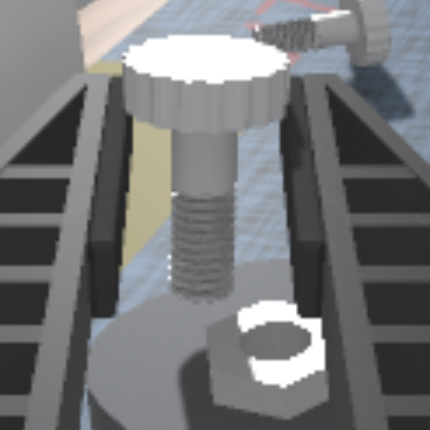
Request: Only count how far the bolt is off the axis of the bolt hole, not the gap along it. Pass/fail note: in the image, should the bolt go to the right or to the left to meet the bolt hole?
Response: To the right
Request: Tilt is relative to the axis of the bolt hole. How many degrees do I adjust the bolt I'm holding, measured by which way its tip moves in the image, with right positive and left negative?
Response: 6°
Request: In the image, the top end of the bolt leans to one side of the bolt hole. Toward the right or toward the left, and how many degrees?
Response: Toward the right, 6°
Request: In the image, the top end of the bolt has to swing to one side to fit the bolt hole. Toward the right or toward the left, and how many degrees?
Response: Toward the left, 6°
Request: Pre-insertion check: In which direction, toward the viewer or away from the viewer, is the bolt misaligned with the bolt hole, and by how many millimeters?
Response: Away from the viewer, 8.7 mm
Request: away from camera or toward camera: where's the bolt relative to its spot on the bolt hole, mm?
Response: away from camera, 8.7 mm
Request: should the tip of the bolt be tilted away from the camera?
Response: yes
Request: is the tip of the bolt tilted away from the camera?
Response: no
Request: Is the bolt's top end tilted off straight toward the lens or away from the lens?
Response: Away from the lens, 5 degrees.
